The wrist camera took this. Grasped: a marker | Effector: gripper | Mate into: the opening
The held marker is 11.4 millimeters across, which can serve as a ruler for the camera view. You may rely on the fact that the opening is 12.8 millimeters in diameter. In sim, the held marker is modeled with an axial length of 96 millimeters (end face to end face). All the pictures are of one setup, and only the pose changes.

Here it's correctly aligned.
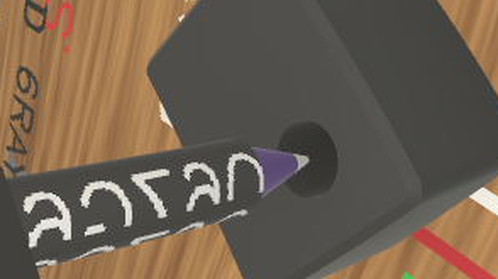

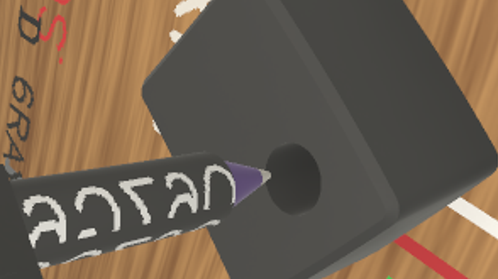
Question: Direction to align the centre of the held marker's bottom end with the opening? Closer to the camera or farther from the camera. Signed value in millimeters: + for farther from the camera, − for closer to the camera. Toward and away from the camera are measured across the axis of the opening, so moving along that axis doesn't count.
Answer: -0.3
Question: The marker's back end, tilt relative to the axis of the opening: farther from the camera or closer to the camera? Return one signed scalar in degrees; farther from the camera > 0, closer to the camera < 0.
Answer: -7
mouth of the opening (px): (292, 179)
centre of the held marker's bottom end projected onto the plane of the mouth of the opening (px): (288, 169)
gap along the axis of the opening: 5.5 mm

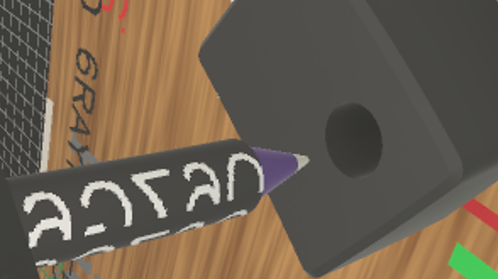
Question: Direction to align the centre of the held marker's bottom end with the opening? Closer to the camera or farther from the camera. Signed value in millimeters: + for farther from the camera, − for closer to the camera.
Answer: -2.7
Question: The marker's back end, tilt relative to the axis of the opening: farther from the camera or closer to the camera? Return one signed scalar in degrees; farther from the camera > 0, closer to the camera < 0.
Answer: -6
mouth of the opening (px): (353, 140)
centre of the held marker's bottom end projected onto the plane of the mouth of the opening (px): (342, 148)
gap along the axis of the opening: 9.5 mm

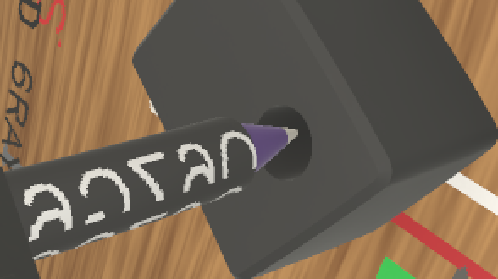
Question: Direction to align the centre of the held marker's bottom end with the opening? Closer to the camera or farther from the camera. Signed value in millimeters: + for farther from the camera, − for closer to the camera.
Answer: +4.6
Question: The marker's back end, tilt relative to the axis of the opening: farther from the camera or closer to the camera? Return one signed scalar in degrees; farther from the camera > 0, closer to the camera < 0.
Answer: -1
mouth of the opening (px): (282, 142)
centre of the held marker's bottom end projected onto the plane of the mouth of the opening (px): (301, 131)
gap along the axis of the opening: 1.7 mm

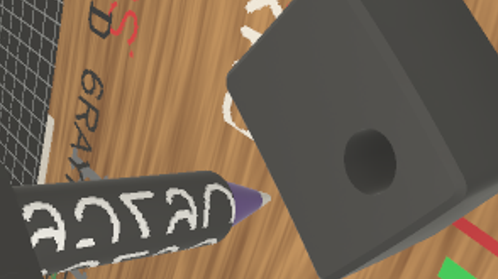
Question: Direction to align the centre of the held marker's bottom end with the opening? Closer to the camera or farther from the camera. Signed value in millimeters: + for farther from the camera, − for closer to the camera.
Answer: -2.0
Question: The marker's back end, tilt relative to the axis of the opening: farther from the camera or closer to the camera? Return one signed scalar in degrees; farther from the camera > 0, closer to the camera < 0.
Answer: -10
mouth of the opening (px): (369, 162)
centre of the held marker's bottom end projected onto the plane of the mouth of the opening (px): (362, 169)
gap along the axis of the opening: 28.0 mm

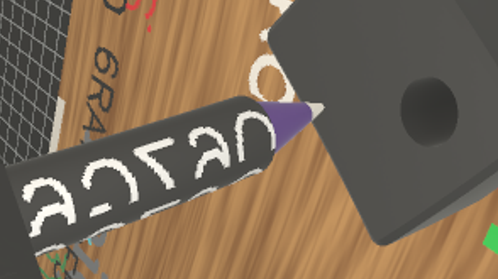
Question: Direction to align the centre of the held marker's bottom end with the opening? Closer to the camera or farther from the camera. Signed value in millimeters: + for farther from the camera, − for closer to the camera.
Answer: -2.0
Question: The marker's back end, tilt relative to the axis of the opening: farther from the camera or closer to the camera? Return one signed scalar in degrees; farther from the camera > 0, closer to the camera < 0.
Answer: +4
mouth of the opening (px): (428, 111)
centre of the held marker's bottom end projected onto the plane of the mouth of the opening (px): (414, 87)
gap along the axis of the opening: 30.0 mm

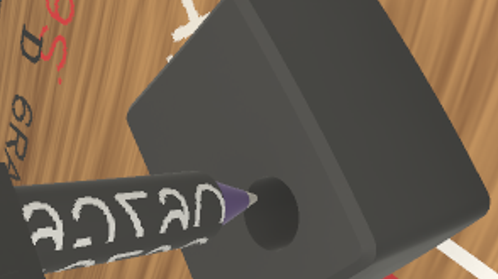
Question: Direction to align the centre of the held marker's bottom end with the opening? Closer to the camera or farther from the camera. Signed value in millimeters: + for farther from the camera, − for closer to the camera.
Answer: -2.6
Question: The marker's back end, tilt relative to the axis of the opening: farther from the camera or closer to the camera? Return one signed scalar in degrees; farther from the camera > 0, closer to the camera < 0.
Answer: -11
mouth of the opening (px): (270, 213)
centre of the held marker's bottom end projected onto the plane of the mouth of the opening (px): (255, 197)
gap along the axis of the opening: 0.3 mm

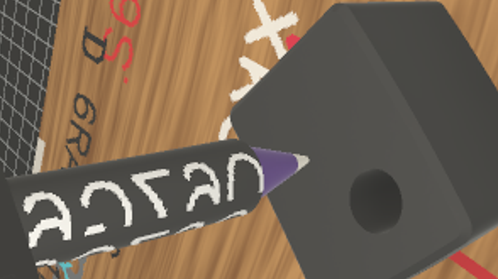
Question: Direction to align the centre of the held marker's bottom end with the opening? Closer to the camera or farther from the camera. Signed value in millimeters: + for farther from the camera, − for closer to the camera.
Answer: +8.5
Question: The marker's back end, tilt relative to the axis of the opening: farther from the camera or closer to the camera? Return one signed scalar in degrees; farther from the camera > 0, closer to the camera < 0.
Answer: 0
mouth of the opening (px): (375, 201)
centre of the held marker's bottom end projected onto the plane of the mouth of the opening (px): (394, 136)
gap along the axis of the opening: 28.5 mm
